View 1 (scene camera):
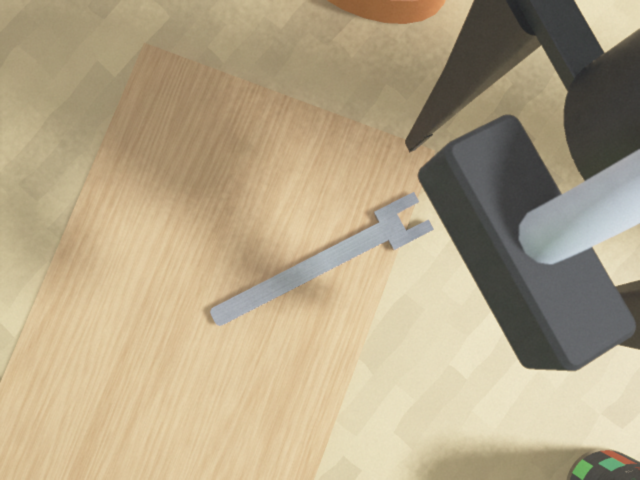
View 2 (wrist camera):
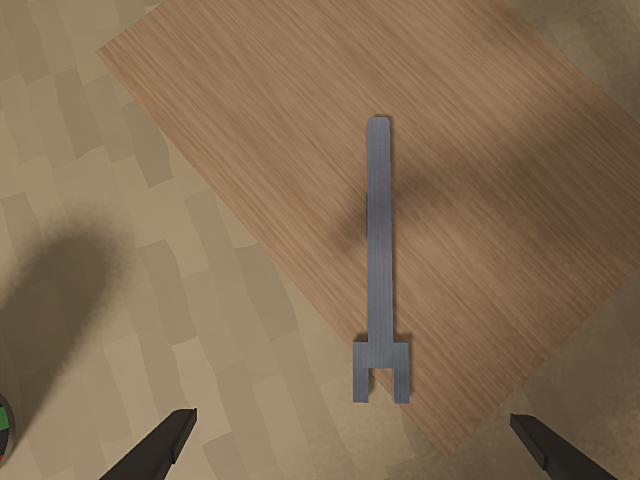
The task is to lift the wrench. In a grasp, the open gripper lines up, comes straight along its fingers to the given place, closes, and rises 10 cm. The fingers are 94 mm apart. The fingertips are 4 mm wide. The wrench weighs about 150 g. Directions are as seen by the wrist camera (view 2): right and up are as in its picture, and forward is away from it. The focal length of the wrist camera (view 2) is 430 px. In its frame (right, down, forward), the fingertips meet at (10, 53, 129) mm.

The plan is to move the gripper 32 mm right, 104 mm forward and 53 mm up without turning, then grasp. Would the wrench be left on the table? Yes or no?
Yes

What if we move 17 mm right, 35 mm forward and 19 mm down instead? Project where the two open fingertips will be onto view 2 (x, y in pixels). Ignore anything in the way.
(268, 425) and (514, 429)

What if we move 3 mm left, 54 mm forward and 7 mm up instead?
(226, 346) and (447, 350)
